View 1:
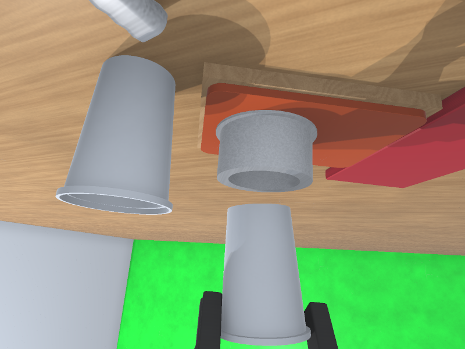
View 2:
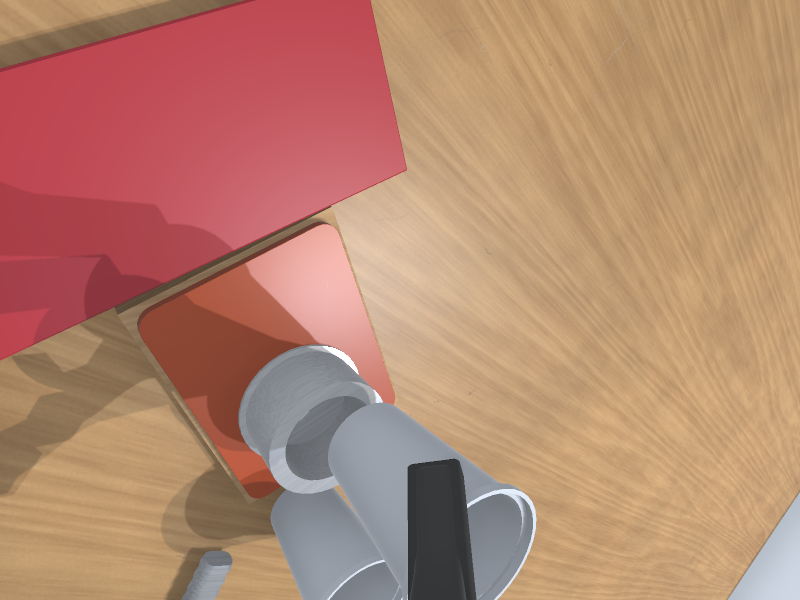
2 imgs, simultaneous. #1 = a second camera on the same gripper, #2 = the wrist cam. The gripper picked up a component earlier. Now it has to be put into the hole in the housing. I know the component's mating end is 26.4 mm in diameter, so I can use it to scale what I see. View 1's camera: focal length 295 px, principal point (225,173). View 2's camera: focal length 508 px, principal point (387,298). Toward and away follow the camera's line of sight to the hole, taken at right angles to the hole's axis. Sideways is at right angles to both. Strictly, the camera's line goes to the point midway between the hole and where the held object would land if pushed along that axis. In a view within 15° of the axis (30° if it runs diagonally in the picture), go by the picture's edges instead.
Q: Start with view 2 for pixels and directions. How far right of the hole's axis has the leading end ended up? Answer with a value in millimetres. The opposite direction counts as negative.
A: 7.5

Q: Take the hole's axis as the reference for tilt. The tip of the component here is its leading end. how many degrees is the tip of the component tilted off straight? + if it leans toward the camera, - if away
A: -4°
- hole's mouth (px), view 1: (263,181)
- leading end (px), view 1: (258,209)
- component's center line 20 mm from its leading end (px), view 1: (260,258)
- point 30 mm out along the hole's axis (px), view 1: (260,257)
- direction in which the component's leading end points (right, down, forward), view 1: [0.00, -0.96, 0.28]
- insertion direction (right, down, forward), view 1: [0.07, -0.96, 0.28]
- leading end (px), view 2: (369,443)
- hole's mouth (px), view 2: (331,438)
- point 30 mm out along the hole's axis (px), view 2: (384,505)
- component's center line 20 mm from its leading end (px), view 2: (407,485)
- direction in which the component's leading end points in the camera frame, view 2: [-0.51, -0.30, 0.80]
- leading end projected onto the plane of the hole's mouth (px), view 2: (352,424)
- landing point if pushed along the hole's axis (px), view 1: (259,185)
